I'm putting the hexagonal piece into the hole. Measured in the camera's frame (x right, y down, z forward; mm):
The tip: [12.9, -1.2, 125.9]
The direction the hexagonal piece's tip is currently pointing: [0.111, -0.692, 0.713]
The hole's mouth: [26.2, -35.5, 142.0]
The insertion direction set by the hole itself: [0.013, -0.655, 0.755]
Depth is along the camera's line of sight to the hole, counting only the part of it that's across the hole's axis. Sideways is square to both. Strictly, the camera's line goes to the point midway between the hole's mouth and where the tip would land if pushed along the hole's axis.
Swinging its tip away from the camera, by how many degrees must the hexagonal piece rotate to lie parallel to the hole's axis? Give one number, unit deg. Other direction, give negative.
1.7

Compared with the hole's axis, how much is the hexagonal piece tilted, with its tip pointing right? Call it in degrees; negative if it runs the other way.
6.2

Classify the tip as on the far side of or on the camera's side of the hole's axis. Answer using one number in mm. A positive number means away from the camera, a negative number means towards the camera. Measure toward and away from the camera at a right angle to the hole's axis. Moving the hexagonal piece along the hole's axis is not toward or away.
11.8

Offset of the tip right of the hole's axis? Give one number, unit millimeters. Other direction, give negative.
-16.1
